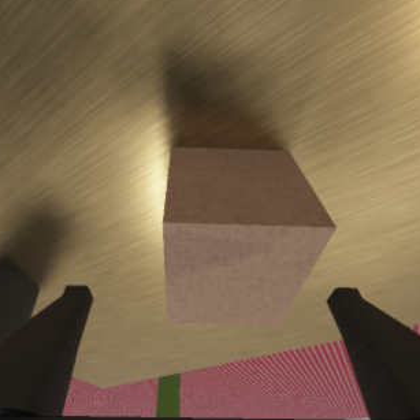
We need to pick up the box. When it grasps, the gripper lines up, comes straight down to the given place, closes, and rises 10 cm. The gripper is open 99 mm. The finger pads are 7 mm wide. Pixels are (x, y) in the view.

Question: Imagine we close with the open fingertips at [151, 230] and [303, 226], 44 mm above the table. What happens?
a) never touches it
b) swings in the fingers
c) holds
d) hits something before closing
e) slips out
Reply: c
